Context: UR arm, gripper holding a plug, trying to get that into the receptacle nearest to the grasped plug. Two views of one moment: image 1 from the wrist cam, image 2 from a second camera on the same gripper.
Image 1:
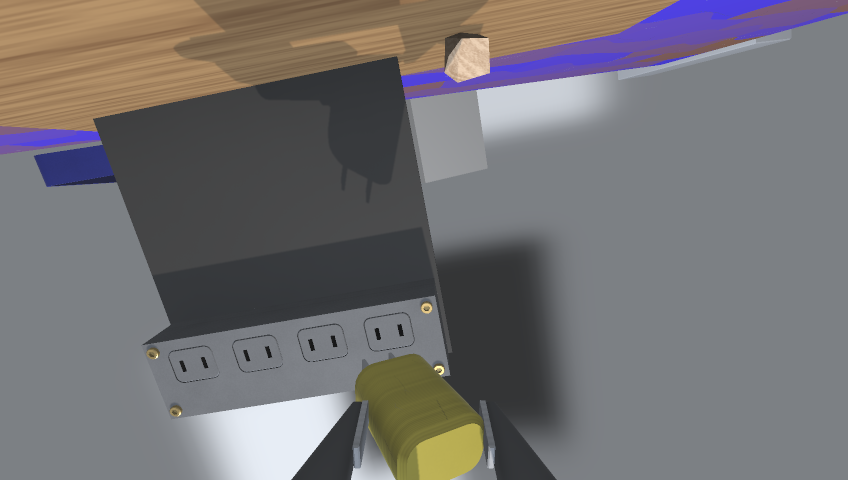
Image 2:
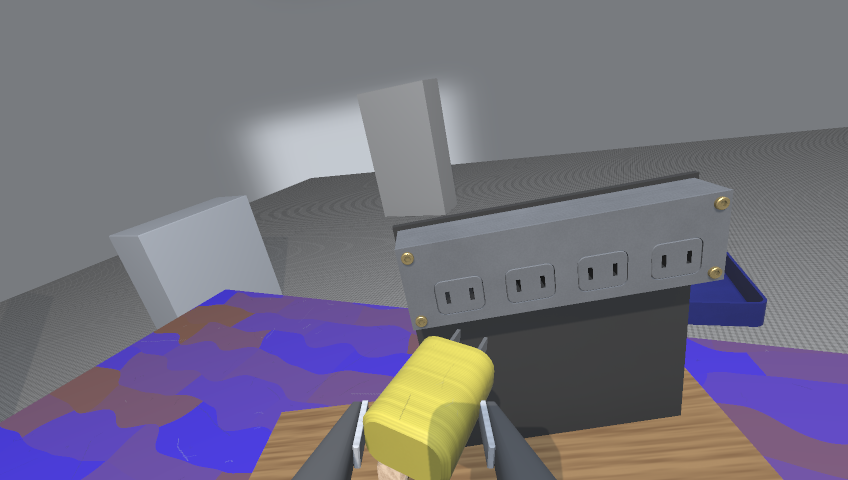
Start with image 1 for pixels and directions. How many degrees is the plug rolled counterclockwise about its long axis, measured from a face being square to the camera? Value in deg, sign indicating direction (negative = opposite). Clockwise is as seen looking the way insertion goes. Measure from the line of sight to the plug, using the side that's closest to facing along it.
-29

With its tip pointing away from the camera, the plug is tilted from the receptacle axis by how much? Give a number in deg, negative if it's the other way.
+8

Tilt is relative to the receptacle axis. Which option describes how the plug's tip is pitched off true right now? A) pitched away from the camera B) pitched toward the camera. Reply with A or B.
A

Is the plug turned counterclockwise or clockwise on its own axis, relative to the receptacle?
Clockwise

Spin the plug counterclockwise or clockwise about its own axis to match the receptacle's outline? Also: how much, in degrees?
Counterclockwise, 11 degrees

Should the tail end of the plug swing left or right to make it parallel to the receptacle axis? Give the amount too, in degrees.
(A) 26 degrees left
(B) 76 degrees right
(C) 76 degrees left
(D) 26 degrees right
A

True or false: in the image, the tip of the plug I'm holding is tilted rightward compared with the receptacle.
False
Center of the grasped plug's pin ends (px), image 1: [376, 361]
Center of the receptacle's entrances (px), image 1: [389, 332]
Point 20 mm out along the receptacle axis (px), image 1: [385, 351]
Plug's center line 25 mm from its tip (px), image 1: [398, 390]
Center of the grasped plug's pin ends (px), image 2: [472, 338]
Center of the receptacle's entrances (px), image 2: [459, 295]
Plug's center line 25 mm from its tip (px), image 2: [450, 374]
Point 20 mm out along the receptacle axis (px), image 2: [464, 316]
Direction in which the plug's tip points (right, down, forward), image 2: [0.45, -0.35, 0.82]
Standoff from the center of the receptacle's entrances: 34 mm
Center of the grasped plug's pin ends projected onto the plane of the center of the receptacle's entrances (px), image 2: [464, 300]
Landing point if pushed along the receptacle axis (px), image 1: [384, 327]
